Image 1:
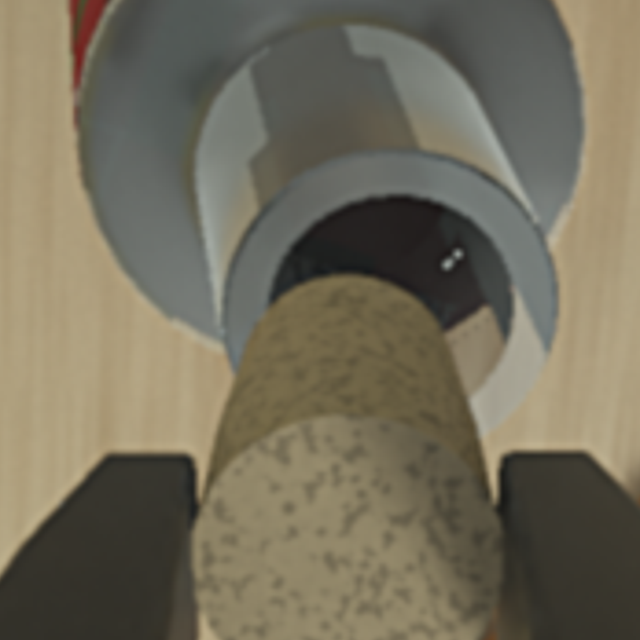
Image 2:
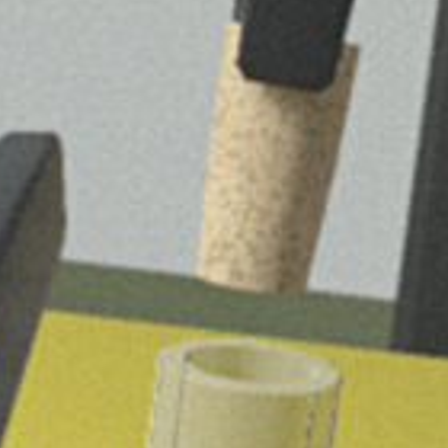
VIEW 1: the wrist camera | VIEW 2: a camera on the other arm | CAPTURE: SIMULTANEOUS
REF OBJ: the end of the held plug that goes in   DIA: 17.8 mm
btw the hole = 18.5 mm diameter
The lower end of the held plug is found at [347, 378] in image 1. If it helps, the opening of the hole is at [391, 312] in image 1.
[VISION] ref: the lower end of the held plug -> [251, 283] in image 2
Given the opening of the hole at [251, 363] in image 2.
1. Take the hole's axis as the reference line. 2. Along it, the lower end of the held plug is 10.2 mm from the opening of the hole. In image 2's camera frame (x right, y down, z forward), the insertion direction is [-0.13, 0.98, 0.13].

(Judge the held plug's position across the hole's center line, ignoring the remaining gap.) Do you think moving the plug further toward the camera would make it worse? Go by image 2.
No

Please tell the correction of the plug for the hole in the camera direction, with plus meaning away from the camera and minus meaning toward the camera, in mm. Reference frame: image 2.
-4.2 mm

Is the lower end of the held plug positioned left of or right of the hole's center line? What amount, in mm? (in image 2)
1.5 mm left

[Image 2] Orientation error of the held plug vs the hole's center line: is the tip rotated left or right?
Left

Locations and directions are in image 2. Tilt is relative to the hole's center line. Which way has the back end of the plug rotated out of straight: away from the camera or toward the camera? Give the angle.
Away from the camera, 6°

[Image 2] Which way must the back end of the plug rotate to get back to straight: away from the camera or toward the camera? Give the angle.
Toward the camera, 6°
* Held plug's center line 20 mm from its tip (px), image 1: [347, 475]
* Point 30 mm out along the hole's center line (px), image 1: [442, 469]
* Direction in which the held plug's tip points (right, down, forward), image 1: [0.02, -0.34, 0.94]
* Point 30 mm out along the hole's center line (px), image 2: [279, 148]
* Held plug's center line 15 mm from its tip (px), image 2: [269, 176]
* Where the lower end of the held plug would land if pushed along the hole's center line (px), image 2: [241, 354]
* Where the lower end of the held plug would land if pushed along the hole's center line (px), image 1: [333, 329]
